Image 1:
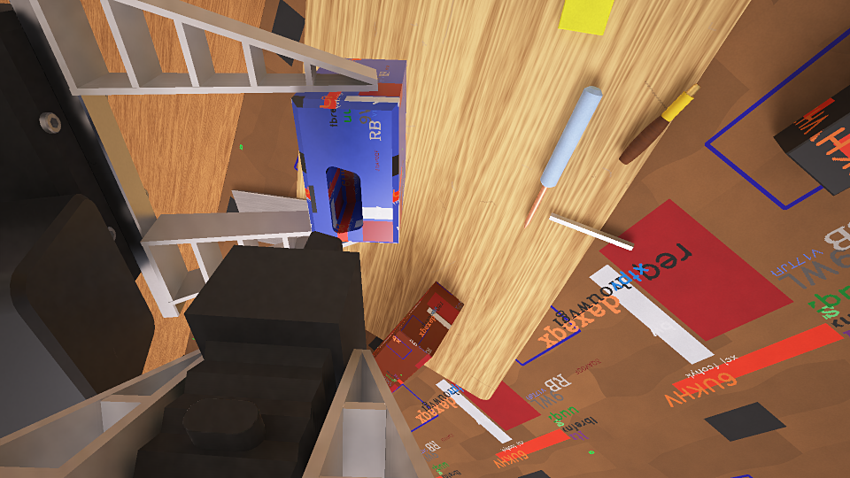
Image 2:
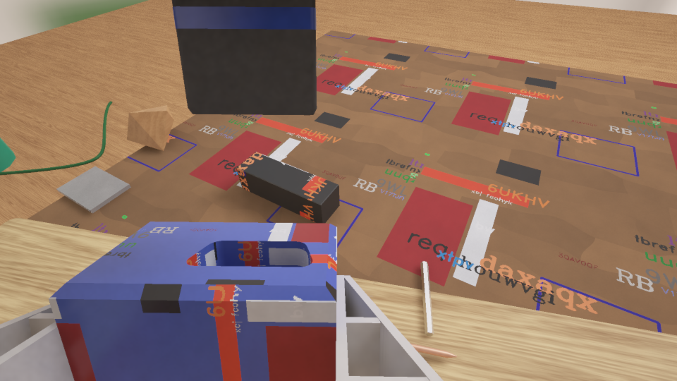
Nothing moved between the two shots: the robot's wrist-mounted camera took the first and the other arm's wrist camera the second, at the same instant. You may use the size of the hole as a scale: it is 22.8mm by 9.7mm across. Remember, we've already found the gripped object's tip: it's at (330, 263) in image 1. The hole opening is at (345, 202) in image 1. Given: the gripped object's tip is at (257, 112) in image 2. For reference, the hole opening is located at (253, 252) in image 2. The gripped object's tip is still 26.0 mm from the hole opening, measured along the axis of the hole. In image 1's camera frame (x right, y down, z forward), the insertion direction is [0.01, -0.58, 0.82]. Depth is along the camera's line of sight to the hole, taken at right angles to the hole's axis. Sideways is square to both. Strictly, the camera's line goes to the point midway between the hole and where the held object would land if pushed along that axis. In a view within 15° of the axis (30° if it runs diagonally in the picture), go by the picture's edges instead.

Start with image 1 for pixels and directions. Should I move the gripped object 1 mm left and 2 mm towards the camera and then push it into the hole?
No. Swing the gripped object's back end 2.3° right, pivoting on its tip. Then make that move, and slide it straight in.
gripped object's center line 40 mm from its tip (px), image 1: (273, 417)
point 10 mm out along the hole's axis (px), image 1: (339, 220)
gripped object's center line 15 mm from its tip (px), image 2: (249, 9)
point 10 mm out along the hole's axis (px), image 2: (249, 203)
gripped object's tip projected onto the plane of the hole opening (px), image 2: (266, 251)
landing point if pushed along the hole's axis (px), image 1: (347, 208)
